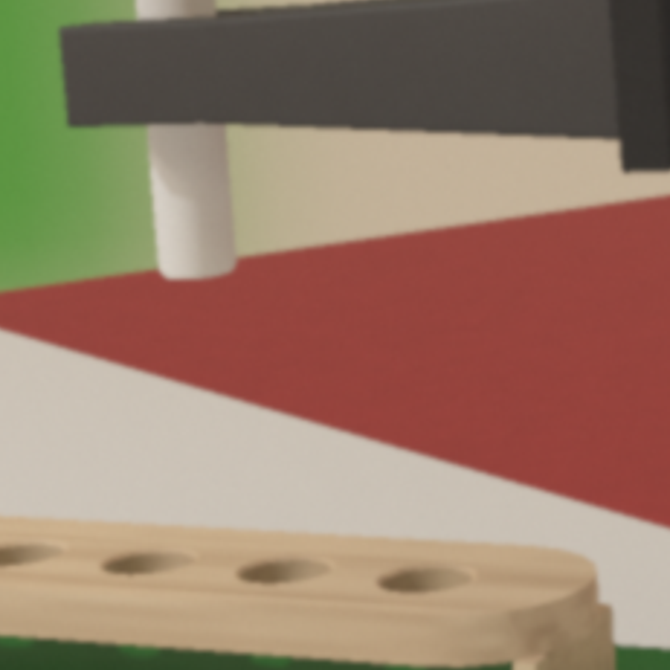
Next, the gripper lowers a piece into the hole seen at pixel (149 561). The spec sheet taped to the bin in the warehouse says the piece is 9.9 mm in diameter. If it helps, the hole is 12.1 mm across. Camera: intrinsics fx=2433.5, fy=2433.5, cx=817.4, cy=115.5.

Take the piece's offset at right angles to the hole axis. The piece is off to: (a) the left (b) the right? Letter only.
b
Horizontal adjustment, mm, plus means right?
-9 mm
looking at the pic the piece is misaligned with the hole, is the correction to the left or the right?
to the left
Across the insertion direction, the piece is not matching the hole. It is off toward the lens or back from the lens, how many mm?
Toward the lens, 11 mm.
